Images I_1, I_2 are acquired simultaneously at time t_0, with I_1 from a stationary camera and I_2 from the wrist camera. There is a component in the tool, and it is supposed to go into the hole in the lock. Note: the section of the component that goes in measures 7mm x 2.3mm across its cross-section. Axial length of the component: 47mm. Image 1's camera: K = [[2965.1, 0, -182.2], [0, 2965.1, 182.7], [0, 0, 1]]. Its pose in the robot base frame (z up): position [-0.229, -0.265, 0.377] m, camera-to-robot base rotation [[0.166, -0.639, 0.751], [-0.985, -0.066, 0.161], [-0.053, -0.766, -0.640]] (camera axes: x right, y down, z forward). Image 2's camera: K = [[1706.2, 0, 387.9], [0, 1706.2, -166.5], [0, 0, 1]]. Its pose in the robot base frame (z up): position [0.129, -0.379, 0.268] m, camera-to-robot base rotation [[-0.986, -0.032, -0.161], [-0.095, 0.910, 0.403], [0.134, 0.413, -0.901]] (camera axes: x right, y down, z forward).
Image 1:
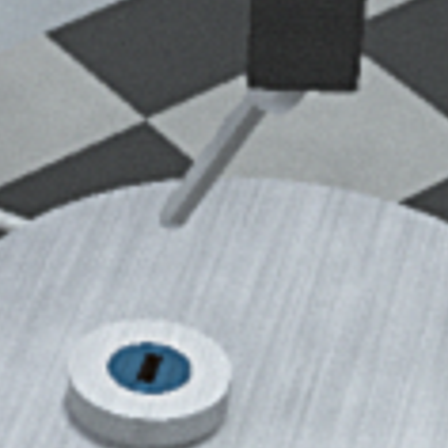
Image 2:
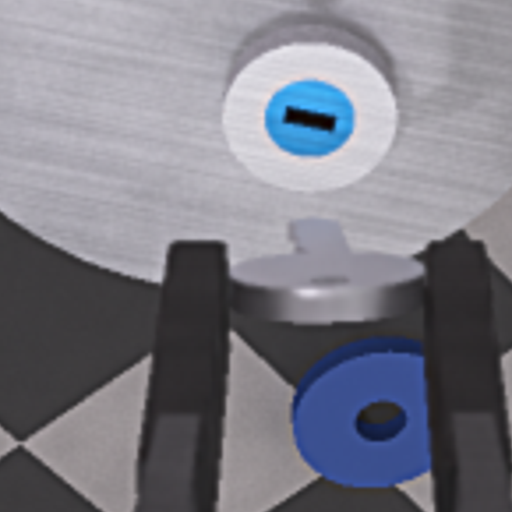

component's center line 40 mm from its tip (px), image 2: (328, 290)
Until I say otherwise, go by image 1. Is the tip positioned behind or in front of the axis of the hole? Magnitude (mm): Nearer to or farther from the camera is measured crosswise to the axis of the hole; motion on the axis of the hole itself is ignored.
0 mm
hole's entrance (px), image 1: (149, 368)
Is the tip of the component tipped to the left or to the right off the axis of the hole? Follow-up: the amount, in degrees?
left, 27 degrees
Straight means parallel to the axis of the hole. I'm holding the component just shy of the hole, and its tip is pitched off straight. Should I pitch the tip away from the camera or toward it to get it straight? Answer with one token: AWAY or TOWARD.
TOWARD
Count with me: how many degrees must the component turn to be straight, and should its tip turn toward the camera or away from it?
3 degrees, toward the camera.
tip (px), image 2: (309, 227)
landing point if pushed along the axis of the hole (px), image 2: (312, 111)
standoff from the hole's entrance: 27 mm
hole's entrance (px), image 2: (310, 119)
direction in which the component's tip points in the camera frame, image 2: [-0.09, 0.06, 0.99]
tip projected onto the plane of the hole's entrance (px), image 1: (157, 370)
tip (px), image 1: (165, 223)
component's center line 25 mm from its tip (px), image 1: (253, 103)
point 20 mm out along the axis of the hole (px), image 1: (155, 260)
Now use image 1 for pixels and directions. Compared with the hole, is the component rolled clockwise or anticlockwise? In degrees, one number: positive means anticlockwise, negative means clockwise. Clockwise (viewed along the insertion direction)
+13
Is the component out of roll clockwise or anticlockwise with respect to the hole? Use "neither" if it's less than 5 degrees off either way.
anticlockwise
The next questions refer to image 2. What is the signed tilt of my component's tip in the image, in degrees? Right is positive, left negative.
-3°
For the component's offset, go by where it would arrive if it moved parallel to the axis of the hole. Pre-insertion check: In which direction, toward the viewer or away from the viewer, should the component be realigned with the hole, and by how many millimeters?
Away from the viewer, 1 mm
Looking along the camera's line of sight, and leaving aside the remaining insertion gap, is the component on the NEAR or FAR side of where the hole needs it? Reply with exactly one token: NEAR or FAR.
NEAR
